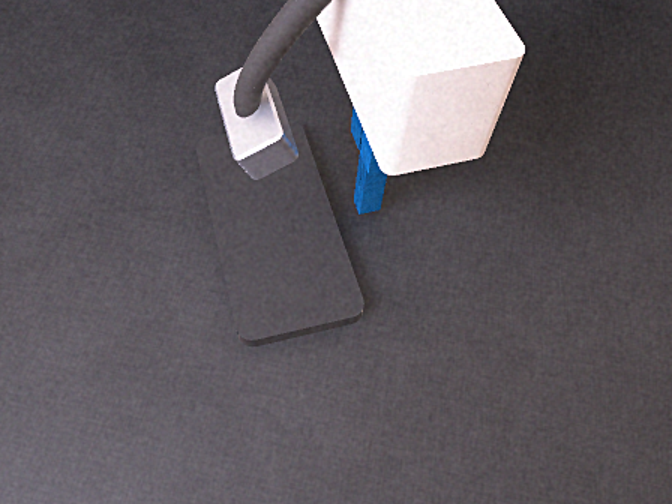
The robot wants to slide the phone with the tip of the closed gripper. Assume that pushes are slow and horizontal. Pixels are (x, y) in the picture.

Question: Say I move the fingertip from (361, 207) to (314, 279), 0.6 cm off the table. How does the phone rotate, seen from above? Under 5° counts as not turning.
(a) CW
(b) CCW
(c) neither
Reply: a
